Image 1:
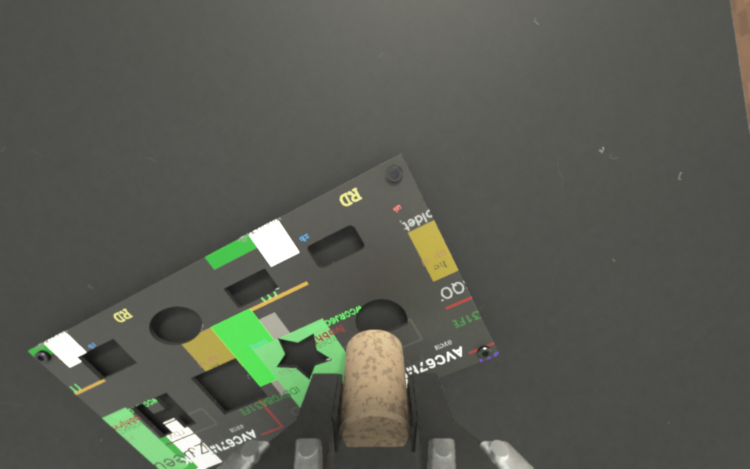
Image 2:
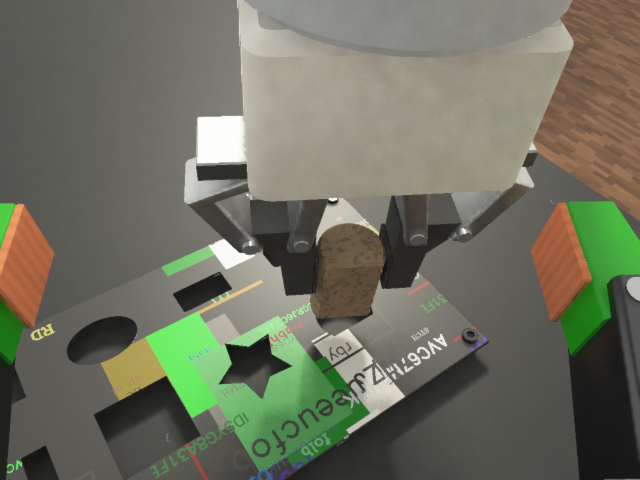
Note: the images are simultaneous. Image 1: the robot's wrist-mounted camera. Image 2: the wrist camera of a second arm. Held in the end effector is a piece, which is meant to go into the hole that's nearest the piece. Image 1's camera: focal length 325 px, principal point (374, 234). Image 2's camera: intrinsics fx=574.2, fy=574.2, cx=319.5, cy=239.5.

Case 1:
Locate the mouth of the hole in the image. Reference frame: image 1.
(381, 321)
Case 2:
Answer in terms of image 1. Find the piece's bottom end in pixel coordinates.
(374, 348)
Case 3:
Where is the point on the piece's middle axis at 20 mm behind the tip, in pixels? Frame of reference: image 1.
(374, 392)
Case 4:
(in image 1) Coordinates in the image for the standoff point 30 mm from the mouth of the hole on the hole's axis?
(382, 373)
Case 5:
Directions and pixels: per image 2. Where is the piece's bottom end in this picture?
(340, 303)
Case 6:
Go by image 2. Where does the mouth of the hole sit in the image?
(344, 313)
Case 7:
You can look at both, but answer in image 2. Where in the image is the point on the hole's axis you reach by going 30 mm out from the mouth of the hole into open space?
(350, 264)
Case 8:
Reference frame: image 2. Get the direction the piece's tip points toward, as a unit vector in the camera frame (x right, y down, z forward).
[-0.08, 0.59, 0.81]
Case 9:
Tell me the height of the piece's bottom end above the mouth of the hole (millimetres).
12.7
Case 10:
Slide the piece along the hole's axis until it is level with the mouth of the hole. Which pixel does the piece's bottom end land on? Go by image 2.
(338, 322)
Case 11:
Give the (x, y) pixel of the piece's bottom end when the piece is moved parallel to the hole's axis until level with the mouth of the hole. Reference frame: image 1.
(374, 329)
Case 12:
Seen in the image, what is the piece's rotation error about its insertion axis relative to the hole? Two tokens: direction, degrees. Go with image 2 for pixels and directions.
clockwise 28
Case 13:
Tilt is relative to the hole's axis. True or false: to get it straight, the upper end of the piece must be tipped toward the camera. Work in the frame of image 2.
False
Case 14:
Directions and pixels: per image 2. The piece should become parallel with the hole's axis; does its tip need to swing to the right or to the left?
Right
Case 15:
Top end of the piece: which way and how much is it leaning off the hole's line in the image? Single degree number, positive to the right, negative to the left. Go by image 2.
3°
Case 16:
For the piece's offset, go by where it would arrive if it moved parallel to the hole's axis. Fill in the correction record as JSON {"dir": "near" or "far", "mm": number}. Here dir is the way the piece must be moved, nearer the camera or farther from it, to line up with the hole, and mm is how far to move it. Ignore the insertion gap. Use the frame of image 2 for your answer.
{"dir": "far", "mm": 4.6}
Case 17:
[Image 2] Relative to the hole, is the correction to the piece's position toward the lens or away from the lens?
Away from the lens
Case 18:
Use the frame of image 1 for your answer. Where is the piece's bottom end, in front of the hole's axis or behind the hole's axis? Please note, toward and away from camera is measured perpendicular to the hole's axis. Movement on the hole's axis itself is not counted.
Behind
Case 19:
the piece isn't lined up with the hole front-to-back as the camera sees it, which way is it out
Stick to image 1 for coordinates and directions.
back, away from the camera
